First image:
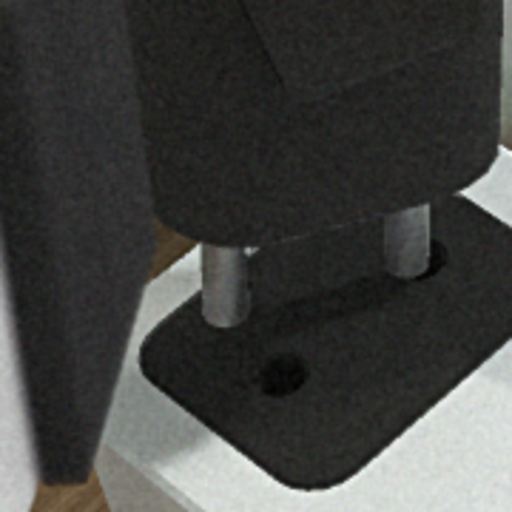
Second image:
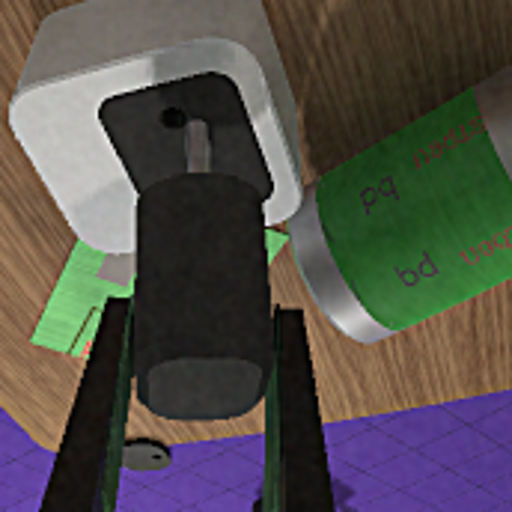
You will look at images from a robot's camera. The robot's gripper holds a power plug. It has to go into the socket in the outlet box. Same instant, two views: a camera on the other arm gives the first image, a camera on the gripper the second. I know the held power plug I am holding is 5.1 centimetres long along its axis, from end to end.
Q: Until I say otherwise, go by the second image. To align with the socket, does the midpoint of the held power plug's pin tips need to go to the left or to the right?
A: Left
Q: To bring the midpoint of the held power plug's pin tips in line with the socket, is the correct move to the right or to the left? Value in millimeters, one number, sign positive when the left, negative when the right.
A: 2
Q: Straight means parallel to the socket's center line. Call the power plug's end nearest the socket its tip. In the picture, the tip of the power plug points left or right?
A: left
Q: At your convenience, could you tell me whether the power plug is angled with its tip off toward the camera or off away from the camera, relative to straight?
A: Toward
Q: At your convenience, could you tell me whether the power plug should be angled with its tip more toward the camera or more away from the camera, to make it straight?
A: Away
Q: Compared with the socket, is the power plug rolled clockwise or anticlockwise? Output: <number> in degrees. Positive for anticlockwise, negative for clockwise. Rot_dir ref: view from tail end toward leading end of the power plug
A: -20.3
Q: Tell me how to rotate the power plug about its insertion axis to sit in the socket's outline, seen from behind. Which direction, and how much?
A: Counterclockwise, 20.3 degrees
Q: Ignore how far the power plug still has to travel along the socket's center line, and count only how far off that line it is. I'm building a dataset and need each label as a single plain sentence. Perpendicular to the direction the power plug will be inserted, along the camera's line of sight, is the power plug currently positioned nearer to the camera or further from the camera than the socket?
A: It is positioned nearer to the camera.
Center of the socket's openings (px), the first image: (351, 315)
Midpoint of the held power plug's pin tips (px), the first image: (317, 291)
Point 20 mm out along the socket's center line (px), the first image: (317, 180)
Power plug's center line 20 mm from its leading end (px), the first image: (314, 129)
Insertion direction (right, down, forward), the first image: [0.08, 0.72, 0.69]
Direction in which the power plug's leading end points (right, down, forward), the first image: [-0.06, 0.82, 0.56]
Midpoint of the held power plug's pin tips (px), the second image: (195, 155)
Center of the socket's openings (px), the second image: (188, 152)
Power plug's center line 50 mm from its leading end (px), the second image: (203, 387)
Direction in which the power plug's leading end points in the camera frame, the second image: [0.02, -0.82, 0.57]
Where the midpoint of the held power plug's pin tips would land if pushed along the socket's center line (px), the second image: (196, 144)
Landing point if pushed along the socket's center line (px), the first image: (323, 314)
